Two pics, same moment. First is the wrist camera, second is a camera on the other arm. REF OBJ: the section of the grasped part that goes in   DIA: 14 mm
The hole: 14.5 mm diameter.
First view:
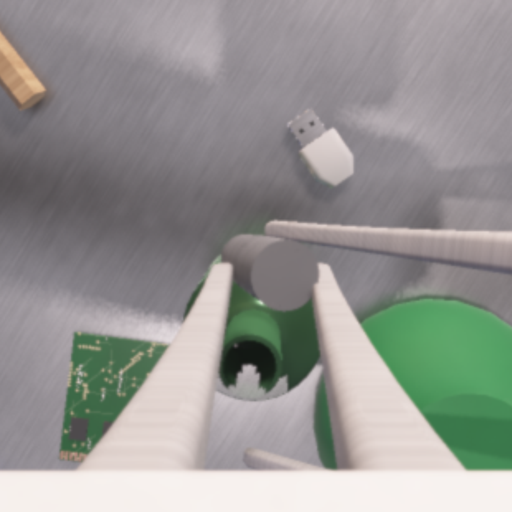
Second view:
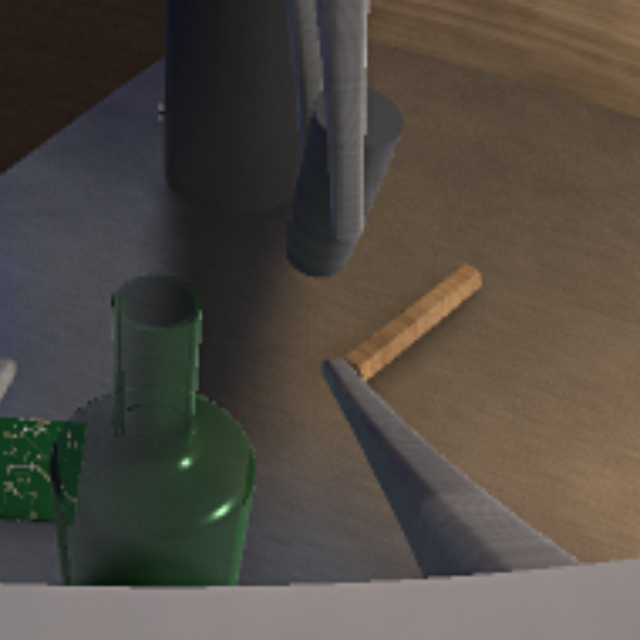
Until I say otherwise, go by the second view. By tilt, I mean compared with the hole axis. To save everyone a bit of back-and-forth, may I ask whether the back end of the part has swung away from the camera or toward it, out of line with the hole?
Toward
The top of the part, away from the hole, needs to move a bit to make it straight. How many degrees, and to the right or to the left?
4° to the left
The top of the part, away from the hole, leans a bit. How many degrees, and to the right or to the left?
4° to the right
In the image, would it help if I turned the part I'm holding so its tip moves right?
Yes
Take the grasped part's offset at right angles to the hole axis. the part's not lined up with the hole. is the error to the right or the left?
to the right
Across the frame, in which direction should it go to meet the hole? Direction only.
left
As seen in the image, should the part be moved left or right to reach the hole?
Left
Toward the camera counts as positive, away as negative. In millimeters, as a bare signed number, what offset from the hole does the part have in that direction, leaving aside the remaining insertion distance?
-7.4
